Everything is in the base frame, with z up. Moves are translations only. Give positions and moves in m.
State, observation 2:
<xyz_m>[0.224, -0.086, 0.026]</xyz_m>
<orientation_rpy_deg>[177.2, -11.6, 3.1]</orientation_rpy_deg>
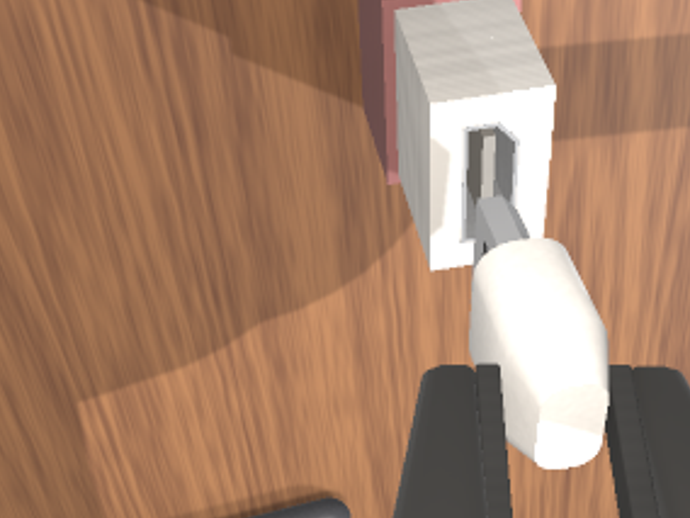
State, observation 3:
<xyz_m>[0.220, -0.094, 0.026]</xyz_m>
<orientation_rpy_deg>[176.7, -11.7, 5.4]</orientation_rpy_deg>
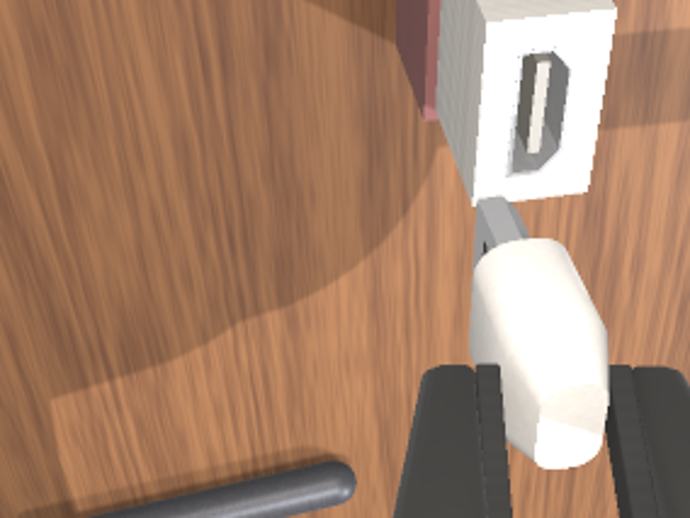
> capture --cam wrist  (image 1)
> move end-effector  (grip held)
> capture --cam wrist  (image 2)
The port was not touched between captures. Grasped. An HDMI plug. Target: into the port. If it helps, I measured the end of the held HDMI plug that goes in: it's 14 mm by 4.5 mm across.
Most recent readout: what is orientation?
[176.7, -11.7, 5.4]

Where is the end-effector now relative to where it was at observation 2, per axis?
[-0.004, -0.008, 0.000]
